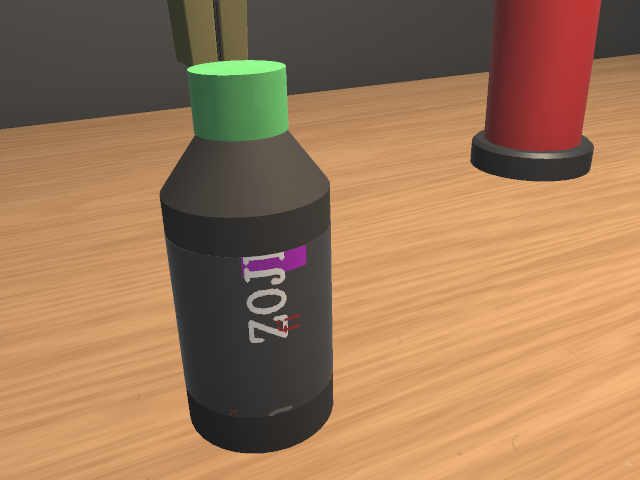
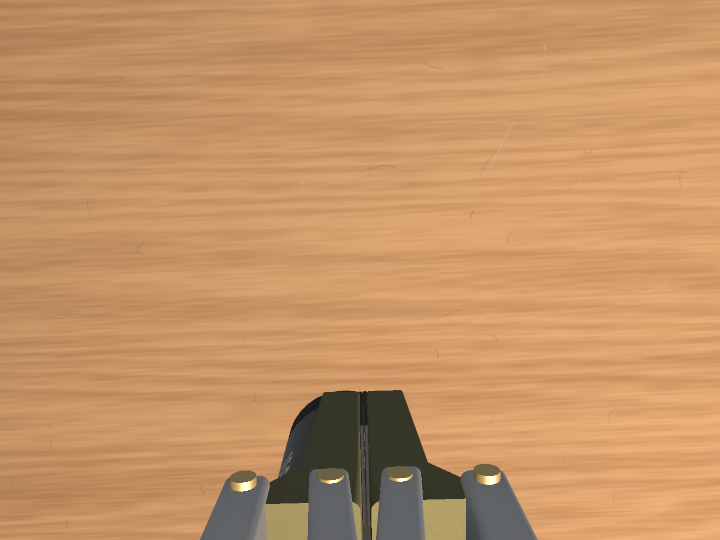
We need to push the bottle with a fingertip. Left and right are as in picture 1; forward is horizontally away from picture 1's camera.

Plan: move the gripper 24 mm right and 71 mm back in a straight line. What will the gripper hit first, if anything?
The bottle
